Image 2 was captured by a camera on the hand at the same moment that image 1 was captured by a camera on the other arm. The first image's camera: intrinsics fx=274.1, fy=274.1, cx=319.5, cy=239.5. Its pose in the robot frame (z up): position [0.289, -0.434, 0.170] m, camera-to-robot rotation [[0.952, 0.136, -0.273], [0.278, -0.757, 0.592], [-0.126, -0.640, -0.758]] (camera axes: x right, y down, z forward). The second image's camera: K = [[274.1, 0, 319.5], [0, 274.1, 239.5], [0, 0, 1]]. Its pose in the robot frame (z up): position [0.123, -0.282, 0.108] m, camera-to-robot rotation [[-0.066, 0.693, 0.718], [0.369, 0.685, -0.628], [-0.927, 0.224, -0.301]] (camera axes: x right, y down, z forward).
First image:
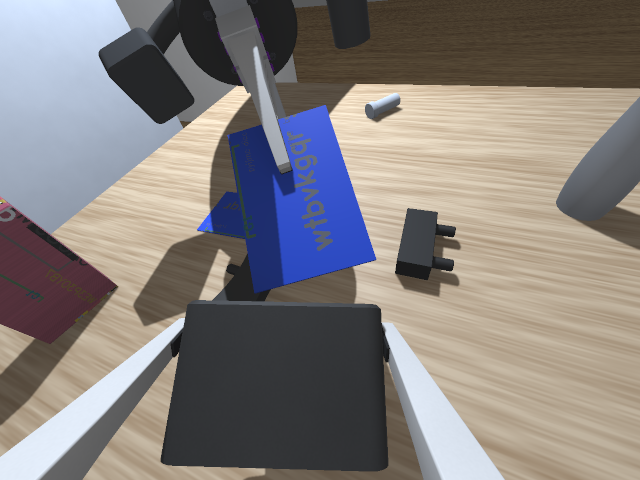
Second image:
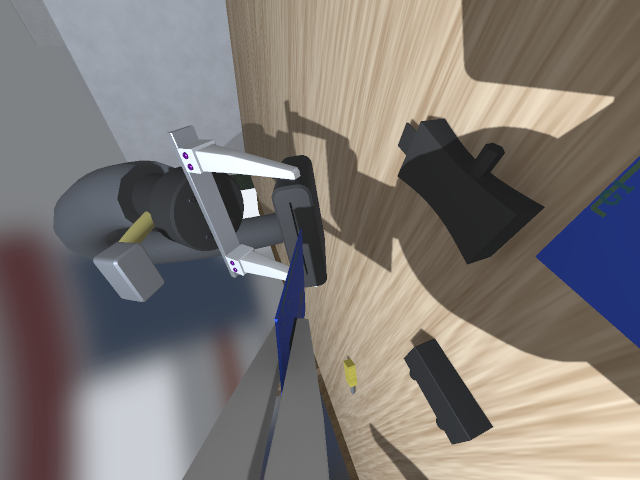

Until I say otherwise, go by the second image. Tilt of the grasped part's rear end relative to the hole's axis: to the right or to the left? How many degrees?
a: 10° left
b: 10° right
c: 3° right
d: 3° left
d

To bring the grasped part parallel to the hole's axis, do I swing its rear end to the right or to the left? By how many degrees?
3° right

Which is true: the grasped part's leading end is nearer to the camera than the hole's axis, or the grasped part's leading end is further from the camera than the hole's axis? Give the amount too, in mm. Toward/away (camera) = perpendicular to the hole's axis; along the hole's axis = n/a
13 mm further

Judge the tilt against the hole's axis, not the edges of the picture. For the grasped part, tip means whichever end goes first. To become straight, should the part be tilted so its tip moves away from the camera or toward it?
It should be tilted so its tip moves toward the camera.

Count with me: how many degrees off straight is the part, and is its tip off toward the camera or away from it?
15 degrees, away from the camera.

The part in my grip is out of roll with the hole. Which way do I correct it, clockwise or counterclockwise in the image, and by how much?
Counterclockwise, by 7°.

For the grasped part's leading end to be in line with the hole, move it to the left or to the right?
Left
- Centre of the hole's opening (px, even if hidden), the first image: (280,304)
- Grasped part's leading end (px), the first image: (315,277)
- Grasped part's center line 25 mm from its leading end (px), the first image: (301,224)
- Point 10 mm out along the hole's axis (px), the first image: (282,279)
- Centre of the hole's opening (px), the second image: (299,241)
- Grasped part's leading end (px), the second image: (303,270)
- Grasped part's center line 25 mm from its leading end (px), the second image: (299,292)
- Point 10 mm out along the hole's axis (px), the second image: (298,251)
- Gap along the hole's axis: 12 mm
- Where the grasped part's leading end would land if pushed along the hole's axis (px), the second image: (303,259)
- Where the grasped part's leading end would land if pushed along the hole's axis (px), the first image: (314,304)
